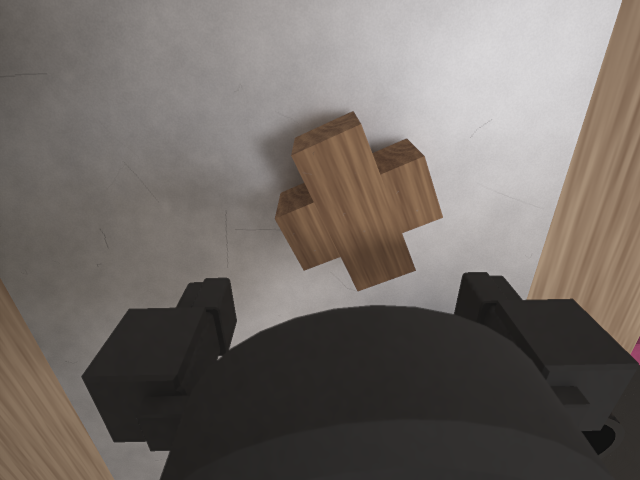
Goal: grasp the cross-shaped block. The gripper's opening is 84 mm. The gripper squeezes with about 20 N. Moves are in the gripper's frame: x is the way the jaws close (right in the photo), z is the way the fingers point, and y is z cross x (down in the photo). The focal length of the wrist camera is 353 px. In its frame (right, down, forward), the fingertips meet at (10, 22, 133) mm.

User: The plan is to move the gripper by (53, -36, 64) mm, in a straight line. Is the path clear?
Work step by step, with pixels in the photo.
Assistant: Path of the gripper's tip: (345, 298) to (445, 154)
Height above the table: 64 mm to 1 mm
After 47 mm, a finger hits the cross-shaped block at (288, 235).
Answer: No.

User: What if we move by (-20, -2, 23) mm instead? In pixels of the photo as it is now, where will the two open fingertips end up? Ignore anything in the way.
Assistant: (197, 262) and (392, 258)

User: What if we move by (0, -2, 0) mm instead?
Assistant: (233, 296) and (458, 291)

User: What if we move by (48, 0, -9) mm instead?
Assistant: (365, 312) and (601, 307)

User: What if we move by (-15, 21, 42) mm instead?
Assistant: (226, 281) and (392, 277)
